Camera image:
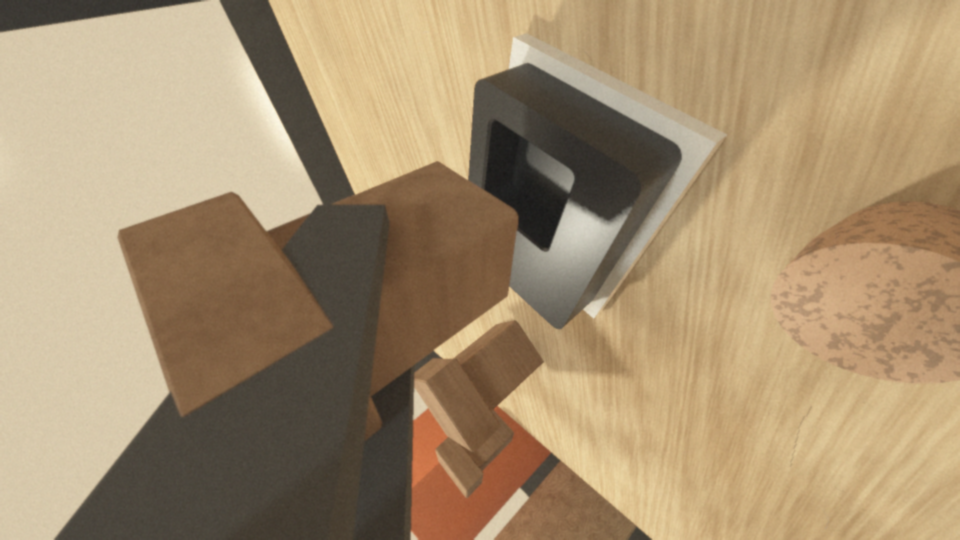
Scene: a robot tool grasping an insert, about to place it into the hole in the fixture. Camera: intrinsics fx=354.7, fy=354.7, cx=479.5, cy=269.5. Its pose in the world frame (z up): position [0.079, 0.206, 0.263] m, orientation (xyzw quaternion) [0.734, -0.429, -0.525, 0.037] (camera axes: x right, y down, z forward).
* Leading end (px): (472, 231)
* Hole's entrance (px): (519, 189)
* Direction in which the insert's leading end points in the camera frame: [0.74, -0.47, 0.48]
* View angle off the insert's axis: 59 deg
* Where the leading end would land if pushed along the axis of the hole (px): (529, 196)
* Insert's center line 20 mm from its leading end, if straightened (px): (425, 260)
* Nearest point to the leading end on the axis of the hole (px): (462, 222)
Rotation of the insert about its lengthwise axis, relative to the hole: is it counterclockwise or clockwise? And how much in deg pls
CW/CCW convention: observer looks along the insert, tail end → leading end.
7 deg counterclockwise
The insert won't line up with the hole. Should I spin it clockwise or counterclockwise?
Spin it 7° clockwise.
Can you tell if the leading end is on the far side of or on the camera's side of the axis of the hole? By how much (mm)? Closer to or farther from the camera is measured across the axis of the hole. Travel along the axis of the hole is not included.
2.7 mm to the camera's side
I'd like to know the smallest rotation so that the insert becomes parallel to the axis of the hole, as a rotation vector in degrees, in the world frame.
[0, -3, 0]
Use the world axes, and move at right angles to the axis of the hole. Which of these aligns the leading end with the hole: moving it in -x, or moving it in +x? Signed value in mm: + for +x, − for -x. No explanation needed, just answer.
0.2
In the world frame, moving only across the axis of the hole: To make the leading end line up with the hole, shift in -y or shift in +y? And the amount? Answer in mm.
5.1 mm +y
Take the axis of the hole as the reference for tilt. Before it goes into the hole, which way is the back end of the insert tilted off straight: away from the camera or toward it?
The back end is tilted 2° toward the camera.
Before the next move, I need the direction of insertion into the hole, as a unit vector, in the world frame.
[0.00, 0.00, -1.00]
